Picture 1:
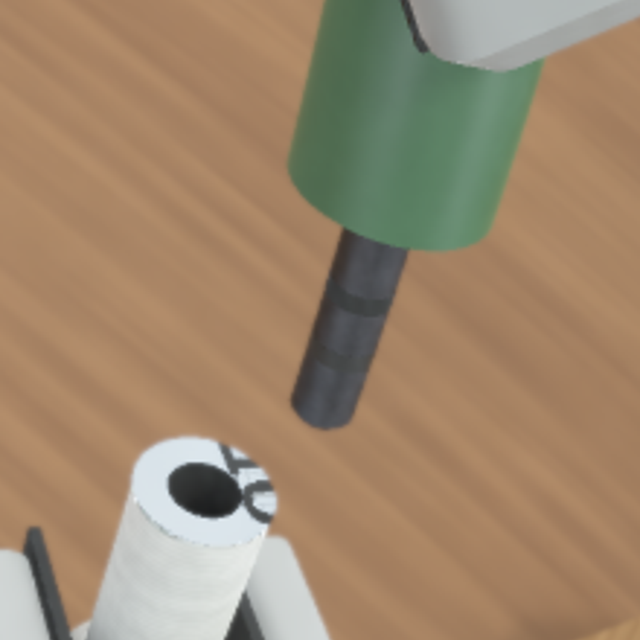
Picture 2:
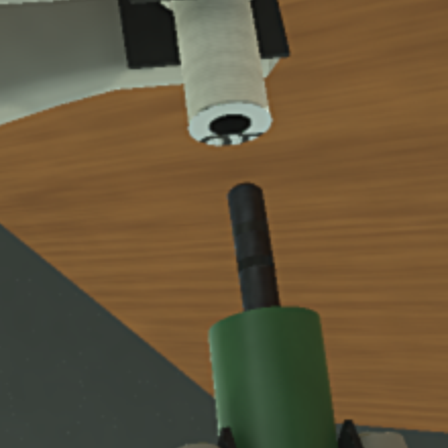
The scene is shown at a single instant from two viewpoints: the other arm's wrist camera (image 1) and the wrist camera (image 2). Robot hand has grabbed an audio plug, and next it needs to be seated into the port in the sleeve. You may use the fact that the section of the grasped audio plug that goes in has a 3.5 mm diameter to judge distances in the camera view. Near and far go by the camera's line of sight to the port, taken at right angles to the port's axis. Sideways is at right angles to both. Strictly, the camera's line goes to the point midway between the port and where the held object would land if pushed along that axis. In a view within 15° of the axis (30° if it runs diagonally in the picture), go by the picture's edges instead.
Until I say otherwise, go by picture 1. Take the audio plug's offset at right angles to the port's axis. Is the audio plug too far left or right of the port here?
right
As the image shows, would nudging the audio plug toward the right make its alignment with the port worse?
Yes
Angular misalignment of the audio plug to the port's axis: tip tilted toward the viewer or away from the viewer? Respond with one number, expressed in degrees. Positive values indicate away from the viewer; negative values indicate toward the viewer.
-1
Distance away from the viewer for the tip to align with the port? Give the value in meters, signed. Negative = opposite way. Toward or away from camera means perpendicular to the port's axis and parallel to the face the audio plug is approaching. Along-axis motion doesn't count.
-0.0045
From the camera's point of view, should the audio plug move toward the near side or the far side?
Toward the near side.
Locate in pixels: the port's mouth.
[204, 490]
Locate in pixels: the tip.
[319, 414]
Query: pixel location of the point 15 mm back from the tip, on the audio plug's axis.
[396, 168]
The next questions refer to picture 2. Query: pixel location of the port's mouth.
[230, 124]
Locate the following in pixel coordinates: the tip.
[244, 188]
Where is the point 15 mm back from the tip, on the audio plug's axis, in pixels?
[265, 337]
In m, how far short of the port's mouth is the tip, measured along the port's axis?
0.0036 m
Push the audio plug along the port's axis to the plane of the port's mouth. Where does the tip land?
[239, 155]
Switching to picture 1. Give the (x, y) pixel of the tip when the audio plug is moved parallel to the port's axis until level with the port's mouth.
[301, 464]
